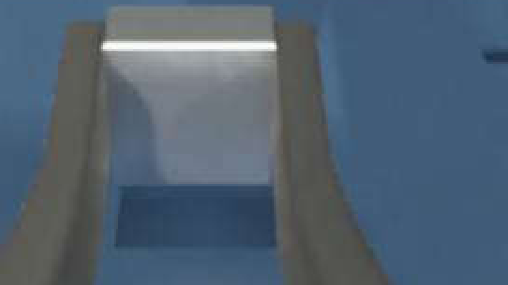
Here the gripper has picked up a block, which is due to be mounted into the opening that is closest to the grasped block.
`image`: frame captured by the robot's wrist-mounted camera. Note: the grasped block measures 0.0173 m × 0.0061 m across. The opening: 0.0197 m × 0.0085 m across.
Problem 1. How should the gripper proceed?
Shift the block 0.9 mm to the right. Then push it straight in.
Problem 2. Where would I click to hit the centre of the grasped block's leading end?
(191, 162)
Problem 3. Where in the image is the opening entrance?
(200, 215)
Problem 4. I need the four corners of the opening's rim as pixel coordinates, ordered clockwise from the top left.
(121, 185), (279, 185), (284, 247), (115, 247)
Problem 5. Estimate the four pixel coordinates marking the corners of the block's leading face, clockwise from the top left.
(118, 140), (265, 140), (268, 185), (114, 185)
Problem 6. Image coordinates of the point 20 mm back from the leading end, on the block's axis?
(189, 33)
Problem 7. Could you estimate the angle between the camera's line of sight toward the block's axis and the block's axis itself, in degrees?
38.3°
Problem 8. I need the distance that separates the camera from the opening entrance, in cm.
11.8 cm
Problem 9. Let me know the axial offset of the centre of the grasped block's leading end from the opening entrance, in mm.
10.3 mm
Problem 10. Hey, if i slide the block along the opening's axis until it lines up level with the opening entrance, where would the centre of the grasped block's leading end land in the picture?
(192, 218)
